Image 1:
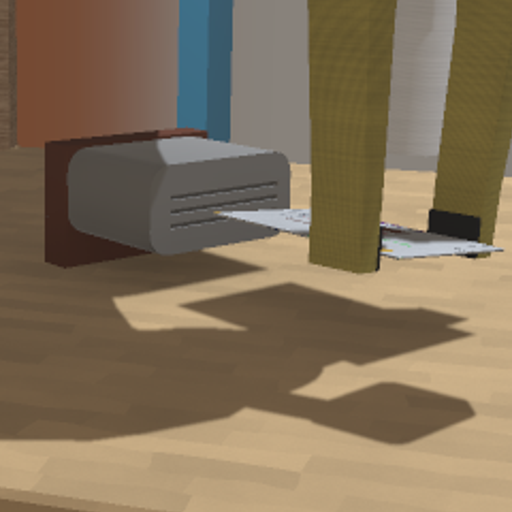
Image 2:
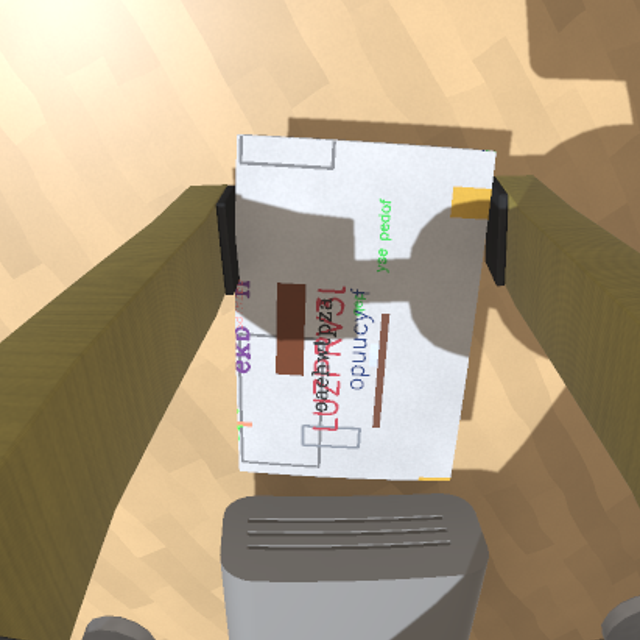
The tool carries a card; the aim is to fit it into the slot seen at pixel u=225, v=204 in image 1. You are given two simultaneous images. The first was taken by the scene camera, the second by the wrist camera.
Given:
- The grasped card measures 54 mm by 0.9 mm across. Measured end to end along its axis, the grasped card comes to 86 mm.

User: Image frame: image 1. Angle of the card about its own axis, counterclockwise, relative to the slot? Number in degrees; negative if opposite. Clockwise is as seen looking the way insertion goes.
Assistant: -5
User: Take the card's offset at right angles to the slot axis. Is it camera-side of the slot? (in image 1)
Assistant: No.
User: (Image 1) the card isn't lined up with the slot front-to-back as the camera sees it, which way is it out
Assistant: back, away from the camera
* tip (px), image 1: (267, 211)
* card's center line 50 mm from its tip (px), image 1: (369, 234)
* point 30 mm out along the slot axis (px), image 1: (281, 217)
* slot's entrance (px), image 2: (348, 533)
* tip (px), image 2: (345, 477)
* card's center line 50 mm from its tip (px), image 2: (356, 301)
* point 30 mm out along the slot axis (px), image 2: (354, 448)
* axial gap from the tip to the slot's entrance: 0.0208 m
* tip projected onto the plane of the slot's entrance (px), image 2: (341, 534)
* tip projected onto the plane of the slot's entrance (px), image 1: (229, 202)
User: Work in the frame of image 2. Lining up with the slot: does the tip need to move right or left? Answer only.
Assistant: right
